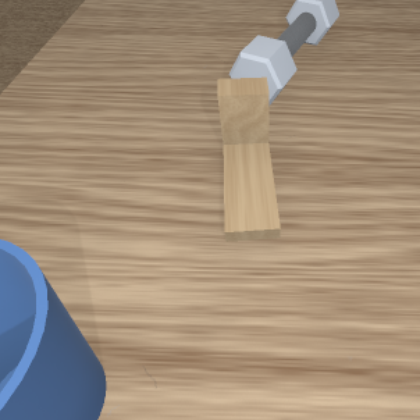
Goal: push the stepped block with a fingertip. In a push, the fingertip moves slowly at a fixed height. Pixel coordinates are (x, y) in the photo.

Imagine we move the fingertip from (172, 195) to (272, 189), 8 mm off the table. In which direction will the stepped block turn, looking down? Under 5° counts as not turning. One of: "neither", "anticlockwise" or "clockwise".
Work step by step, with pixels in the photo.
In the photo, it goes mostly right.
The center of mass is at (246, 147). Projected to the push's height, it's at (247, 157).
The push's line passes below the center of mass.
Pushing right, below the center of mass, turns it counterclockwise.
Answer: anticlockwise
